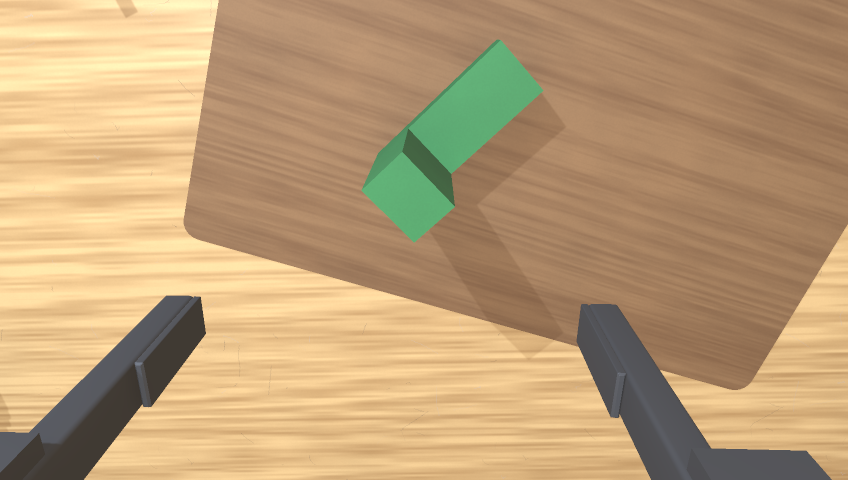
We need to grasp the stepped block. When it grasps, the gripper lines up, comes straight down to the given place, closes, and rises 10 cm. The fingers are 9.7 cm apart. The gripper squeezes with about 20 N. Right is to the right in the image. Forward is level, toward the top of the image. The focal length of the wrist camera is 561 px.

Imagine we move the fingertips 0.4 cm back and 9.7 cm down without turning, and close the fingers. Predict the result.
It slips out as the fingers close.
